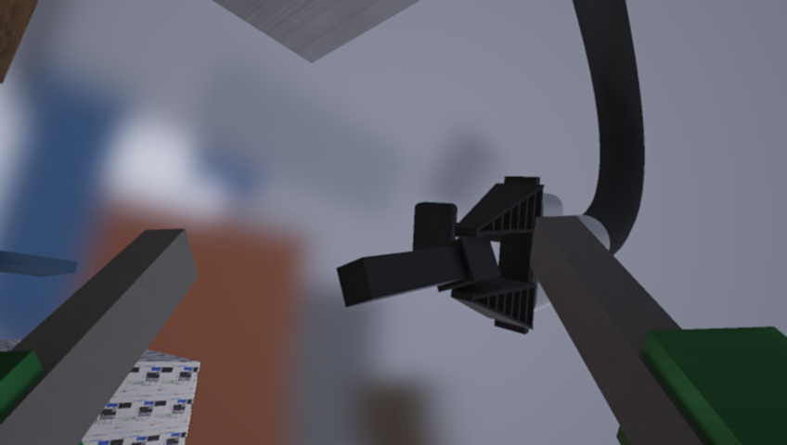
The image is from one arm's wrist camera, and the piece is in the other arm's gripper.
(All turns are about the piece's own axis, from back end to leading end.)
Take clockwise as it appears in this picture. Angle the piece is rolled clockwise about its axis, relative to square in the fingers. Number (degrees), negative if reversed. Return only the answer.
-24
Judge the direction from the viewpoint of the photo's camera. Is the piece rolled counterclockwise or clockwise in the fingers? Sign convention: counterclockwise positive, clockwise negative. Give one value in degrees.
24
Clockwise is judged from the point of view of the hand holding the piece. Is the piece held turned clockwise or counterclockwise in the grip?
clockwise
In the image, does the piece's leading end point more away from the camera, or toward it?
toward
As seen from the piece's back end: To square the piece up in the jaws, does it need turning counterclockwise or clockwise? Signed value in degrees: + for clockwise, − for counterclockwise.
-24
